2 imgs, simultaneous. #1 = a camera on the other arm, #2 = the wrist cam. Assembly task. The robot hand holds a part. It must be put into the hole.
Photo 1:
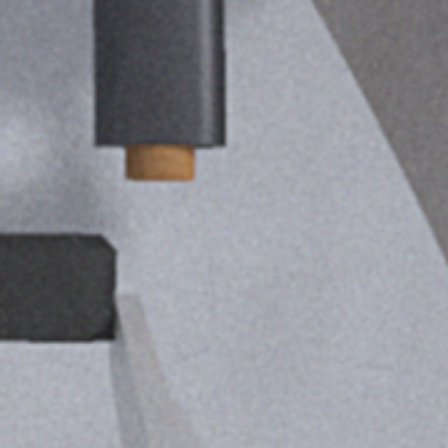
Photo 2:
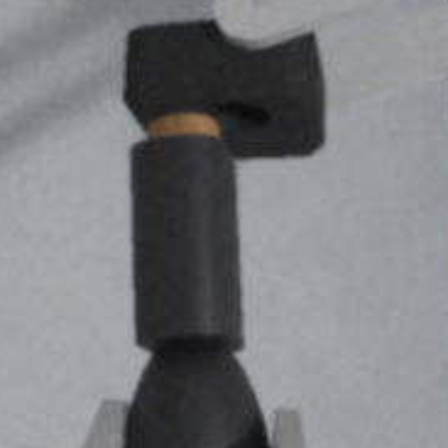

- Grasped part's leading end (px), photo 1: x=159, y=180
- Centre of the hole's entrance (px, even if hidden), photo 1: x=45, y=235
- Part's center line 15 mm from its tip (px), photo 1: x=159, y=92
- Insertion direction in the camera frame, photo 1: [-0.01, 1.00, 0.04]
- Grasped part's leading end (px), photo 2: x=183, y=126
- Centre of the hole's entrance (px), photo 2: x=235, y=116
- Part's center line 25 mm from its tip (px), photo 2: x=188, y=268
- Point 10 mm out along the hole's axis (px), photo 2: x=234, y=165
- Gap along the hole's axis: 9.6 mm
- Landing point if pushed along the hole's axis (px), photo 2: x=185, y=76
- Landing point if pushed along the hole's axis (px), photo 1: x=159, y=237

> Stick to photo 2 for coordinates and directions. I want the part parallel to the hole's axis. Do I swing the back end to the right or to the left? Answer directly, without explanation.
Left

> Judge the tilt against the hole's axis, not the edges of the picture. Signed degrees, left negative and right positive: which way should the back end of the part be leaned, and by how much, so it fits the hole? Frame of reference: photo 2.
-4°

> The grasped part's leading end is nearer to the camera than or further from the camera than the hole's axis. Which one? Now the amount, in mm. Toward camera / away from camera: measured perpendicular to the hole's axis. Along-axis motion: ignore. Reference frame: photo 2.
17.8 mm nearer

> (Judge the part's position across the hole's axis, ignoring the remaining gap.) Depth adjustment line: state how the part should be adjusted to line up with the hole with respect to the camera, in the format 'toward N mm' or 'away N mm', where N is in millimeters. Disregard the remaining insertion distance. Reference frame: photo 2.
away 17.8 mm

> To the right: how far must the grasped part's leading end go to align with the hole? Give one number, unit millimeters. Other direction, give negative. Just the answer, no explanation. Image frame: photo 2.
9.3

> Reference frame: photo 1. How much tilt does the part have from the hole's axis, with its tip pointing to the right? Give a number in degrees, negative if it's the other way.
0
